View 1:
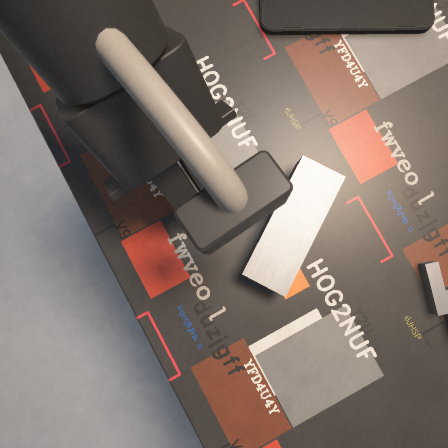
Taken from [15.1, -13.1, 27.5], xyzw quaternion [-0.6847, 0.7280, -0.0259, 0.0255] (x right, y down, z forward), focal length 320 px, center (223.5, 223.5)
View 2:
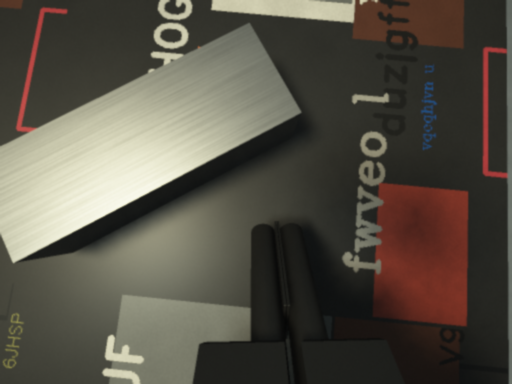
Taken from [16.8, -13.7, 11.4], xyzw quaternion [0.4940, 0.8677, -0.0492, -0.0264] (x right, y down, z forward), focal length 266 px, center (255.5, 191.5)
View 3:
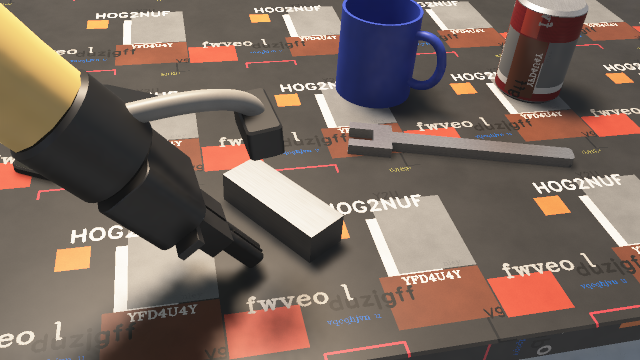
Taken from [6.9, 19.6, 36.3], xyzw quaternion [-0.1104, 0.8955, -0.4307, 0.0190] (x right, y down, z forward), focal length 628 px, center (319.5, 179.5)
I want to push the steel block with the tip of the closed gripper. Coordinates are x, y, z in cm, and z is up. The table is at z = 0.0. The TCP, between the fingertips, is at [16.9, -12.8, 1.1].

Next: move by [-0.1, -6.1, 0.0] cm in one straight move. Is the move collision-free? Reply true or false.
false

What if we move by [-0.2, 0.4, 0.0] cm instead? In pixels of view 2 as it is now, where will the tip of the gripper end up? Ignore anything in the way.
[288, 237]

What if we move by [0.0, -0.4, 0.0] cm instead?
[267, 231]

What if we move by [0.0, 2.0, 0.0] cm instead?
[321, 263]

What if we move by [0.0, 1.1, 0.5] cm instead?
[303, 253]

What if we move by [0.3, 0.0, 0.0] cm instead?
[272, 243]
